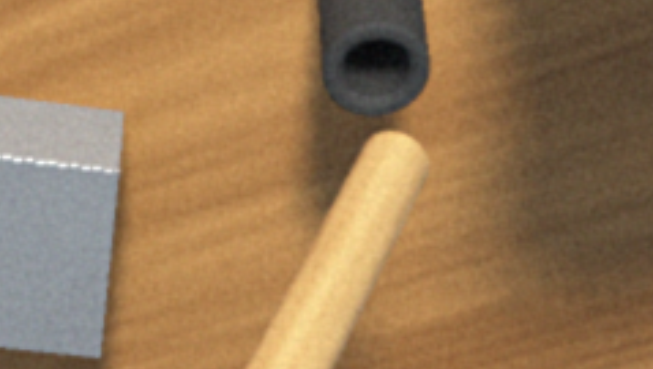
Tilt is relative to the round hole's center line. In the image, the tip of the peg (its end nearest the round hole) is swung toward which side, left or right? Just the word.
right
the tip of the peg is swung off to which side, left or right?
right
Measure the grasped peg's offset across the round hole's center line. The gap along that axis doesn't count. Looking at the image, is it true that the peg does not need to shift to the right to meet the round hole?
Yes
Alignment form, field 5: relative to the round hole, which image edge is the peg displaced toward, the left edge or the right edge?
Right edge
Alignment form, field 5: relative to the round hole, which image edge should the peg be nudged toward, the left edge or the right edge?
Left edge
